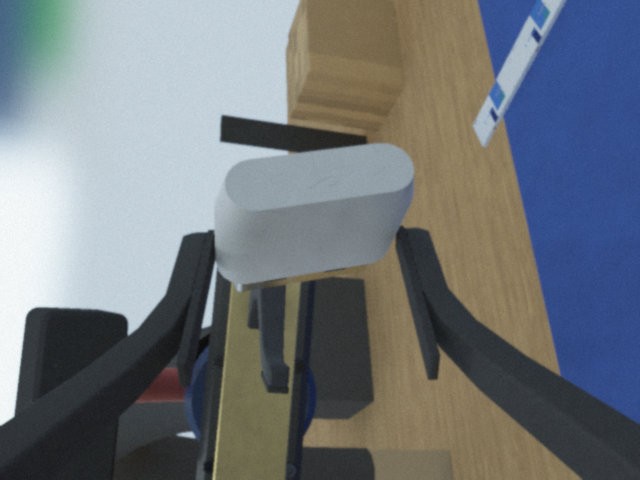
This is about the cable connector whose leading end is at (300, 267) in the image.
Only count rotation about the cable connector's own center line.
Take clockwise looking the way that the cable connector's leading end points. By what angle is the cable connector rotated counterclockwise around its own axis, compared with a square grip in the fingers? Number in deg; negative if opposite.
12
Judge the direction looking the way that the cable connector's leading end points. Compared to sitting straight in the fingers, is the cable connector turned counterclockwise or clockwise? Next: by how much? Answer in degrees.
counterclockwise, 12 degrees
